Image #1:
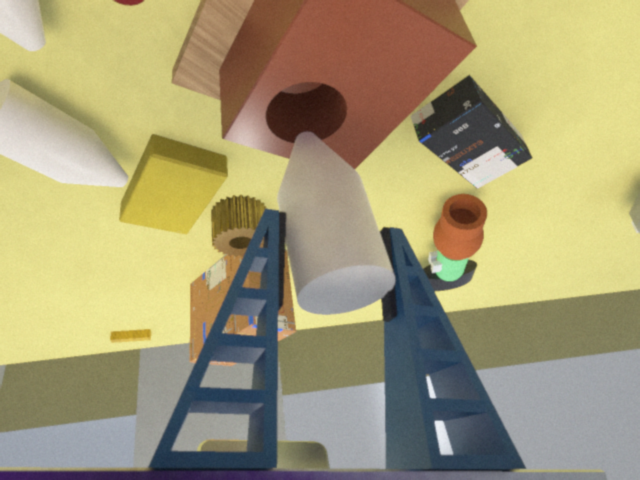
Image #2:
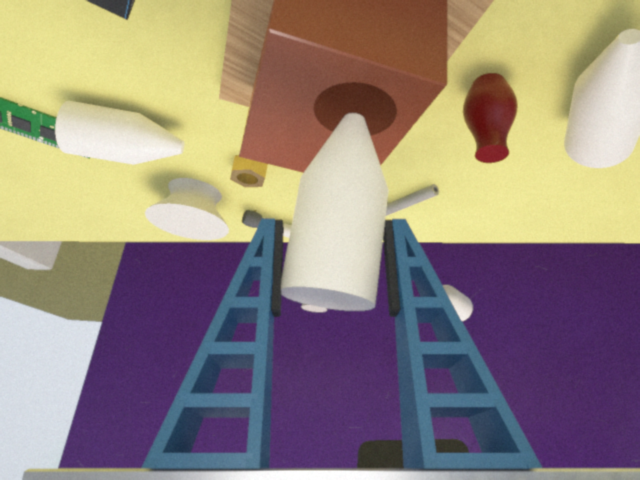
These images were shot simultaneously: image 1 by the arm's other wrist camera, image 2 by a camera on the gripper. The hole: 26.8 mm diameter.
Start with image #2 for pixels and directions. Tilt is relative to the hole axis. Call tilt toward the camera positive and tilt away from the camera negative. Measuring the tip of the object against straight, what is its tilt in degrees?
+4°
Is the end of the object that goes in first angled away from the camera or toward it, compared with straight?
toward
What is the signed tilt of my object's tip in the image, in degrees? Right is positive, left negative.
3°
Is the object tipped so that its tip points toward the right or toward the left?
Its tip points toward the right.
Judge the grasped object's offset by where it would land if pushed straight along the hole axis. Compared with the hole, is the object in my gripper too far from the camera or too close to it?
It's too close to the camera.
